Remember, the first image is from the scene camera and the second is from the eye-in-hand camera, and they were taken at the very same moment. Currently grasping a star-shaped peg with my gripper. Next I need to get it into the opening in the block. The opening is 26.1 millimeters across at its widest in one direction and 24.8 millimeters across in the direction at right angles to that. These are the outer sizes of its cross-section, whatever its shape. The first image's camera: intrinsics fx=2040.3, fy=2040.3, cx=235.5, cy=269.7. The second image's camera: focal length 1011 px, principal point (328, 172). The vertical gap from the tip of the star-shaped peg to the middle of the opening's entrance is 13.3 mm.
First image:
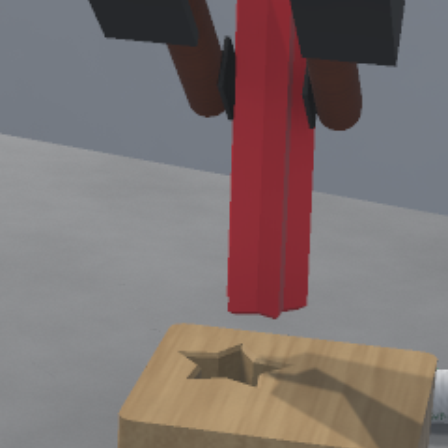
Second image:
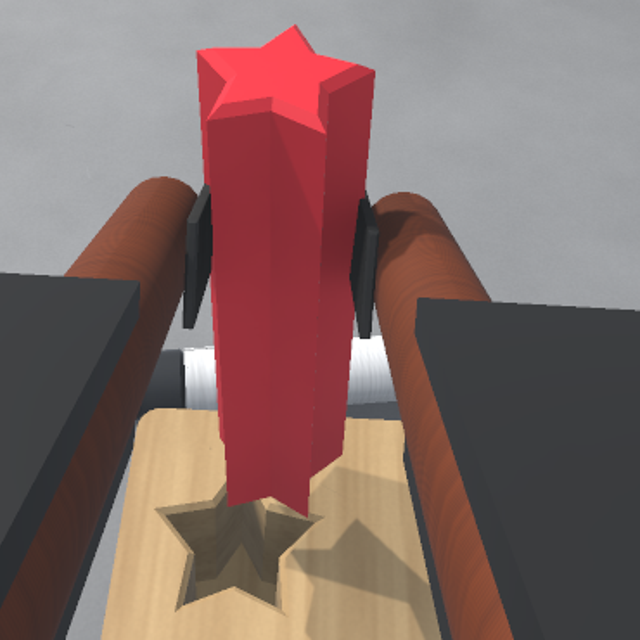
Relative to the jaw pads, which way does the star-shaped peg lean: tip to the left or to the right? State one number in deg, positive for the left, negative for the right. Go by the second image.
-2

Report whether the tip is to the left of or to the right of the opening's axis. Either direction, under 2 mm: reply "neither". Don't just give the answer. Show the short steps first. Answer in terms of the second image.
Tip at (277, 467), opening at (238, 539)
Gap along the axis ≈ 13.3 mm
Pushed straight in, it lands at (274, 505)
Its miss has a component of 34.5 px to the right
Scale that way ≈ 5.81 px/mm
Offset = 34.5 / 5.81 = 5.9 mm
=> Right

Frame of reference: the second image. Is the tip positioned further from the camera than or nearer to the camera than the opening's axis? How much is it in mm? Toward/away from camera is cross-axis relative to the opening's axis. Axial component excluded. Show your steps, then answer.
The second image: tip at (277, 467), opening at (238, 539)
The first image: tip at (262, 308), opening at (232, 365)
Let g be the gap along the axis, d the offset away from the second image's camera, and s the offset to the right in the second image
s ≈ 5.9 mm
In the second image it looks 11.2 mm out along the axis: 0.42 g + 0.91 d - 0.03 s = 11.2
In the first image it looks 14.4 mm out along the axis: 0.93 g + 0.37 d - 0.05 s = 14.4
Solving: g = 13.3 mm, d = 6.4 mm
=> Further, 6.4 mm

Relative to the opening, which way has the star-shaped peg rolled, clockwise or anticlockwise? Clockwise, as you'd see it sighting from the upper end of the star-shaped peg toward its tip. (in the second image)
Clockwise

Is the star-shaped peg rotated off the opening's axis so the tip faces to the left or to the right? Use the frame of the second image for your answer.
Right

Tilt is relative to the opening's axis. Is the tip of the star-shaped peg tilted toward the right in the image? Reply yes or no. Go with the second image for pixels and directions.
yes

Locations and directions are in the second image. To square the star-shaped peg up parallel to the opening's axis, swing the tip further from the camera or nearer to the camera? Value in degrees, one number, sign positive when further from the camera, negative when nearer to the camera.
3
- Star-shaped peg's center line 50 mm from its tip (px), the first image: (270, 111)
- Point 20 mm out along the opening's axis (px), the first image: (236, 289)
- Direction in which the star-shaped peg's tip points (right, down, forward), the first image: [-0.03, 0.96, 0.28]
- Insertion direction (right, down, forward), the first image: [-0.06, 0.94, 0.33]
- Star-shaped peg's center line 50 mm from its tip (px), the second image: (278, 261)
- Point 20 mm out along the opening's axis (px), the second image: (239, 481)
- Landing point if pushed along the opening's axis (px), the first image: (259, 358)
